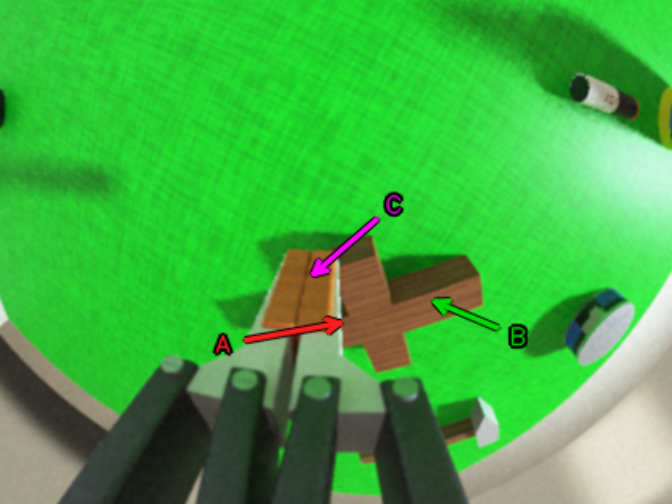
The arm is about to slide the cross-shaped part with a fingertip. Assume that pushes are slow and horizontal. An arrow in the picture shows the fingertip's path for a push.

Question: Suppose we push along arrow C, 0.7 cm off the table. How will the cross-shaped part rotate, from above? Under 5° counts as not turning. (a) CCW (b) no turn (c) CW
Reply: a
